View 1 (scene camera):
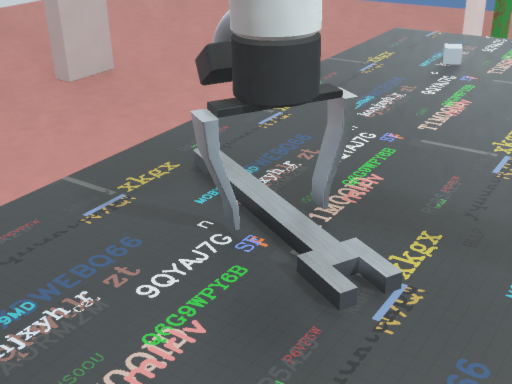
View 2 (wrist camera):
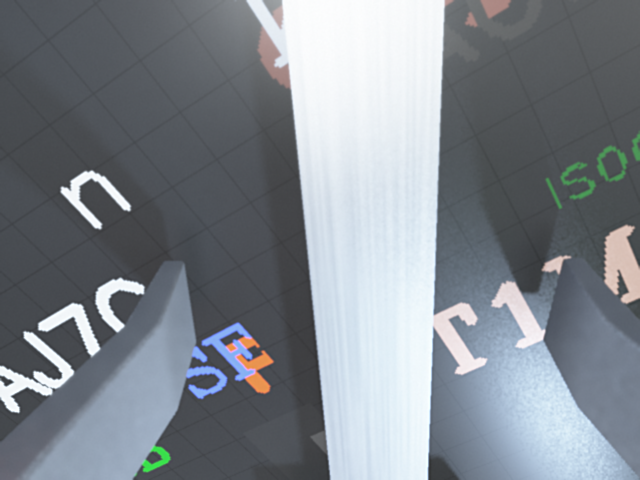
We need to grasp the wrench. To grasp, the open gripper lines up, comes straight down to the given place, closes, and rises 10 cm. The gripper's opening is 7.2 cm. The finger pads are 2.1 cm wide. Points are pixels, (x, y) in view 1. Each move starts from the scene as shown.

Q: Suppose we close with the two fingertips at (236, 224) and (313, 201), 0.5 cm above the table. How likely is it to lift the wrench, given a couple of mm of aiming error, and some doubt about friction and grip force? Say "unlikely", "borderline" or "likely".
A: likely

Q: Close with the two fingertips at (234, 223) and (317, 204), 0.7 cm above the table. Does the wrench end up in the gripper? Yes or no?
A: Yes

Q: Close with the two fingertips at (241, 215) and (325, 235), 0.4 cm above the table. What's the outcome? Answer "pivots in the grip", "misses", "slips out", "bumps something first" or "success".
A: bumps something first
